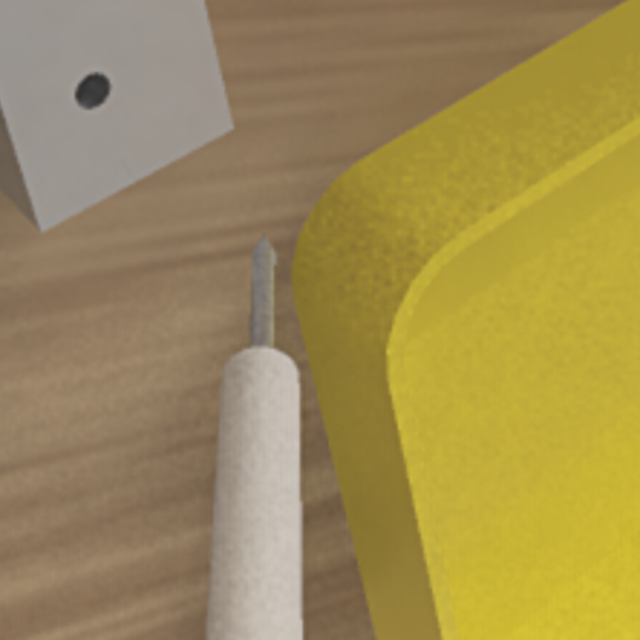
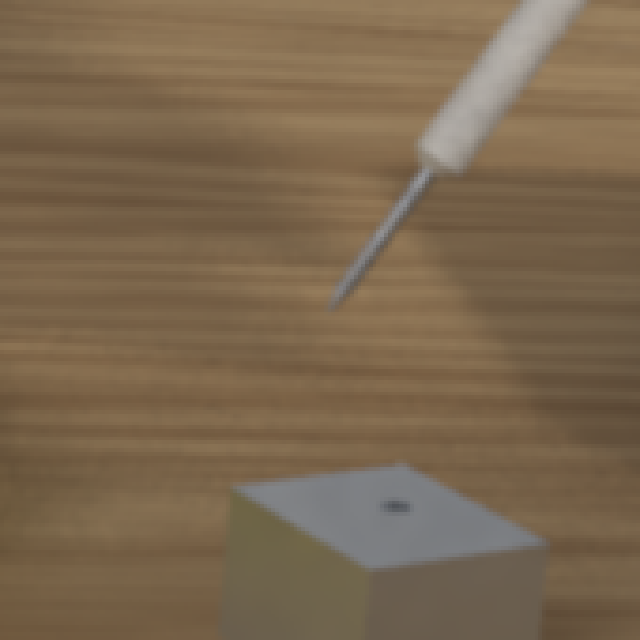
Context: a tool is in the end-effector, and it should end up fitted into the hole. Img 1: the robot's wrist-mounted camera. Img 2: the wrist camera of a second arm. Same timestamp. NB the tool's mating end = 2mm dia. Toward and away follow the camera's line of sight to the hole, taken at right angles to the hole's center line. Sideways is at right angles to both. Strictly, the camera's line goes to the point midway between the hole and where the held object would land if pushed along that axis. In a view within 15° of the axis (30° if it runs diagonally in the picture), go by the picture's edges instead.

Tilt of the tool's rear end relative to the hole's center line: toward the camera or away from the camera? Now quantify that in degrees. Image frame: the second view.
away, 14 degrees
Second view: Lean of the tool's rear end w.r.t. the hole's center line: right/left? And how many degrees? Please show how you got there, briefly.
Tip at (327, 312)
30 mm back along its center line: (490, 89)
If it were straight, that would be at (351, 40)
The difference has a component of 143.3 px right
At about 9.25 px/mm, that's 143.3 / 9.25 = 15.5 mm
Its rear end leans asin(15.5 / 30) = 31° that way, so its tip points left
So: right, 31 degrees
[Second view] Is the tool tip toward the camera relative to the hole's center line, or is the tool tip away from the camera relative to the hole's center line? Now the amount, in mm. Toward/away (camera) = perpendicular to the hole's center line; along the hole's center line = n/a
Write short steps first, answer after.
The second view: tip at (327, 312), hole at (397, 507)
The first view: tip at (263, 235), hole at (92, 91)
Let g be the gap along the axis, d the offset away from the second view's camera, and s the offset to the right in the second view
s ≈ -9.5 mm
In the second view it looks 20.2 mm out along the axis: 0.95 g + 0.32 d = 20.2
In the first view it looks 0.0 mm across the axis (down is positive): 0.89 d + 0.46 s = 0.0
Solving: g = 19.6 mm, d = 4.9 mm
So: away, 4.9 mm
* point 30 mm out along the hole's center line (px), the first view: (262, 234)
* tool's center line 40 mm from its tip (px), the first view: (255, 569)
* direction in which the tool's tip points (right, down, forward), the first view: [-0.01, -0.36, 0.93]
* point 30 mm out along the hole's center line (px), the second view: (422, 237)
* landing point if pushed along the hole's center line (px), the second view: (311, 485)
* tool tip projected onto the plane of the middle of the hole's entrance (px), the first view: (157, 145)
